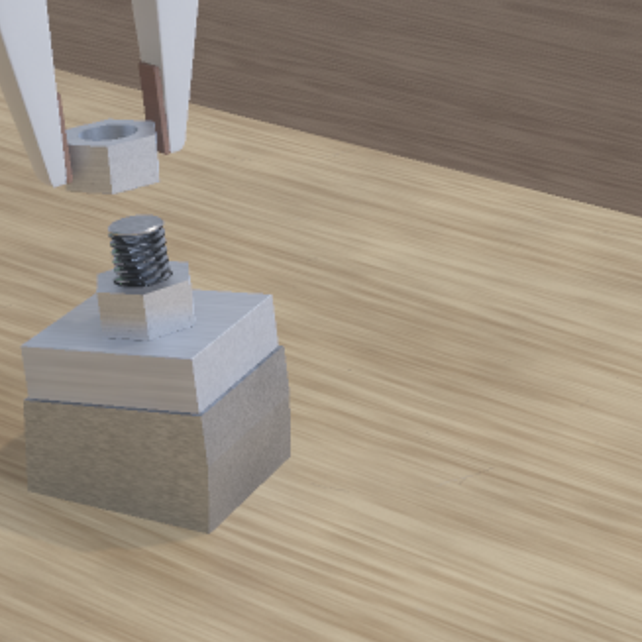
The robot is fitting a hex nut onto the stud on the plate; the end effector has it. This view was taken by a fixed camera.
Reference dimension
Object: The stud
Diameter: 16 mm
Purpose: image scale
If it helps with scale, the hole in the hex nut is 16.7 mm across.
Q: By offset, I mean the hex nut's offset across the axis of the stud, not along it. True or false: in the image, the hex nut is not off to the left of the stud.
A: False
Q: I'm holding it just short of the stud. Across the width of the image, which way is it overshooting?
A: To the left.
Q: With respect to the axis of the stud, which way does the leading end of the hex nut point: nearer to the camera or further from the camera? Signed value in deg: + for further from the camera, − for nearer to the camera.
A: -1
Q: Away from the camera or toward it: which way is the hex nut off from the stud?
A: away
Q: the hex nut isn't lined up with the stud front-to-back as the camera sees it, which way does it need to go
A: forward, toward the camera
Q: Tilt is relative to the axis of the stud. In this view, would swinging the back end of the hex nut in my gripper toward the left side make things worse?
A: No
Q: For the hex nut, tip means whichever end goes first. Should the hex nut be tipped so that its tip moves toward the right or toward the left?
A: Its tip should move toward the right.
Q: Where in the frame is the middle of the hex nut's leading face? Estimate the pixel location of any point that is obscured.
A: (113, 179)
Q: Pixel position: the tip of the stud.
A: (135, 223)
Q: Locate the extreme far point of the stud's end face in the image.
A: (134, 215)
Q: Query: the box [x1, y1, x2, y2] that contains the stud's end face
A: [109, 214, 161, 232]
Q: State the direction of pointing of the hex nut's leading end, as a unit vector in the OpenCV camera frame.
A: [0.08, 0.97, 0.24]
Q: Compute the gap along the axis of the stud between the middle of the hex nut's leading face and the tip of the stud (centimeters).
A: 1.20
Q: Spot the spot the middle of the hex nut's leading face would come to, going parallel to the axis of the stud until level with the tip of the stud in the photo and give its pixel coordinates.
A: (119, 220)
